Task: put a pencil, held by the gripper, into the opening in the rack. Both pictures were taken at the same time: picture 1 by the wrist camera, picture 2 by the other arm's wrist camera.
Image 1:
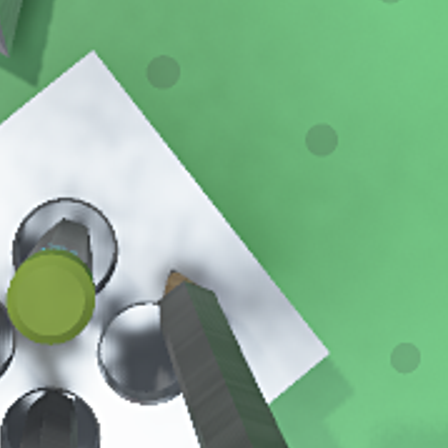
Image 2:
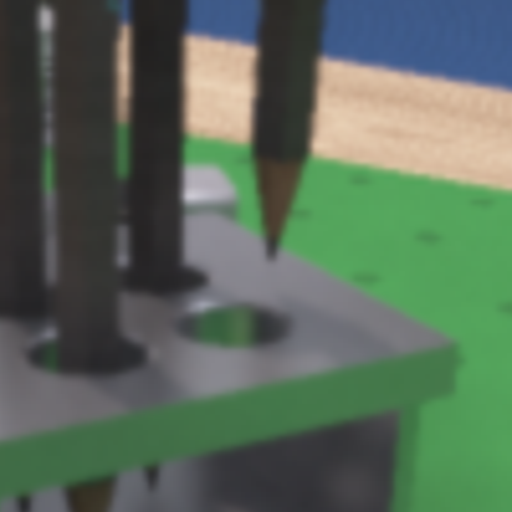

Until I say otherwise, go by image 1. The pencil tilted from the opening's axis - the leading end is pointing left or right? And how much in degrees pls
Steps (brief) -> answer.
Leading end at [172, 272]
50 mm back along its center line: [236, 433]
If it were straight, that would be at [212, 324]
The difference has a component of 20.6 px right
At about 10.23 px/mm, that's 20.6 / 10.23 = 2.0 mm
Its rear end leans asin(2.0 / 50) = 2° that way, so its leading end points left
So: Left, 2°

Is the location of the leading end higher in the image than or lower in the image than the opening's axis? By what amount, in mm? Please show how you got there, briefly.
Leading end at [172, 272], opening at [149, 353]
Gap along the axis ≈ 4.1 mm
Pushed straight in, it lands at [170, 269]
Its miss has a component of 82.7 px up in the image
Scale that way ≈ 6.86 px/mm
Offset = 82.7 / 6.86 = 12.1 mm
So: Higher, 12.1 mm

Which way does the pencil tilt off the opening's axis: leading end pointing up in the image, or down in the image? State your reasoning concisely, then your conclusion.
Leading end at [172, 272]
50 mm back along its center line: [236, 433]
If it were straight, that would be at [212, 324]
The difference has a component of 113.6 px down in the image
At about 10.14 px/mm, that's 113.6 / 10.14 = 11.2 mm
Its rear end leans asin(11.2 / 50) = 13° that way, so its leading end points up in the image
So: Up
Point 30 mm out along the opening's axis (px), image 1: [163, 397]
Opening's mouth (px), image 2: [232, 323]
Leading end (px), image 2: [271, 259]
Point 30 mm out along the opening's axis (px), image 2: [241, 70]
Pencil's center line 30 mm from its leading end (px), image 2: [289, 32]
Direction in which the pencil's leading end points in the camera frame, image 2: [-0.02, 0.76, 0.66]
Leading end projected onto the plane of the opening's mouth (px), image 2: [269, 290]

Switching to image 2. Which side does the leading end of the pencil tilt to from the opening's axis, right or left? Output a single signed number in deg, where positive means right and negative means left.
-1

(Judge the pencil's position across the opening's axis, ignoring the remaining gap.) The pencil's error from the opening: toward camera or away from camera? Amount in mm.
Away from camera, 11.8 mm.

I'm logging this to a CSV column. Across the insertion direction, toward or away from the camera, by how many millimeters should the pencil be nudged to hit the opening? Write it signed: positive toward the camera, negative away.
11.8
